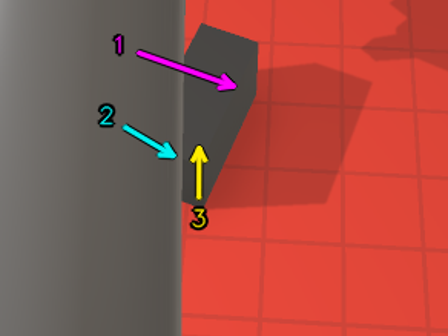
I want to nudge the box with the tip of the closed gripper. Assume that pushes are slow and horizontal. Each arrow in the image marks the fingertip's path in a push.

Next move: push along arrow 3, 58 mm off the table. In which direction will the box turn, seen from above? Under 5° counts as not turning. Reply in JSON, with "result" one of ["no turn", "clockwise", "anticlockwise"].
{"result": "no turn"}
